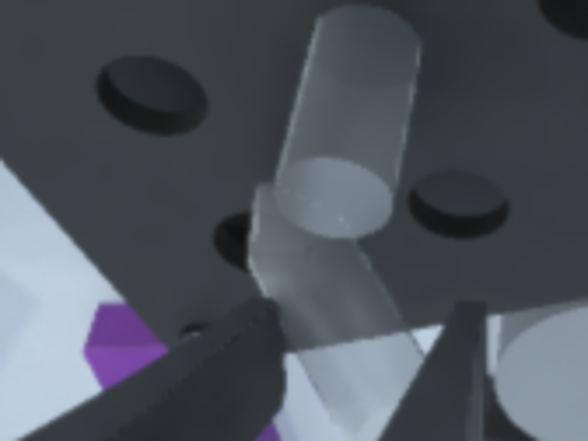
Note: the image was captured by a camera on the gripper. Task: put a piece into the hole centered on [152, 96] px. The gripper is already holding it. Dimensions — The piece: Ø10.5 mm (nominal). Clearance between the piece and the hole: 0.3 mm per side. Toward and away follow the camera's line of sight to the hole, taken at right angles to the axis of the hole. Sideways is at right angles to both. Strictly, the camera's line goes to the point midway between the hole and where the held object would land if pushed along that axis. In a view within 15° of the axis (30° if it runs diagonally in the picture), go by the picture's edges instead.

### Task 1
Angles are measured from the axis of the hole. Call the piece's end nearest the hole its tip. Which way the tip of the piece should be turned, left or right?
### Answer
It should be turned to the right.

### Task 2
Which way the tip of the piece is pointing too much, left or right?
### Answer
It points too much to the left.

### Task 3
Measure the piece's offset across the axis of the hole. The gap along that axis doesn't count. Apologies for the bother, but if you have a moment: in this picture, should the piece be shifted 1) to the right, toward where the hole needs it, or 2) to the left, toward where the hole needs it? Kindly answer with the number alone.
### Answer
2

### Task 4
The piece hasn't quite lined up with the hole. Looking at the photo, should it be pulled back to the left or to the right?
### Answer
It should be pulled back to the left.

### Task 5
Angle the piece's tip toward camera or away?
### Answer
toward

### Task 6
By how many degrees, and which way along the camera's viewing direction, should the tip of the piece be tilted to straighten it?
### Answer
15.1° toward the camera

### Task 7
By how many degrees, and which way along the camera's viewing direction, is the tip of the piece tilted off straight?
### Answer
15.1° away from the camera

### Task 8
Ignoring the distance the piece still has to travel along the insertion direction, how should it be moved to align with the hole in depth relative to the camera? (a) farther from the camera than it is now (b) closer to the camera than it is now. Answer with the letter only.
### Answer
b

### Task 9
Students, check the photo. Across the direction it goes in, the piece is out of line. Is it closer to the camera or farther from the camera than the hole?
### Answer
Farther

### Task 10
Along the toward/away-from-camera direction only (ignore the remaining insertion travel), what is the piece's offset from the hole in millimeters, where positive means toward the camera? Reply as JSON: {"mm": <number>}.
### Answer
{"mm": -7.1}
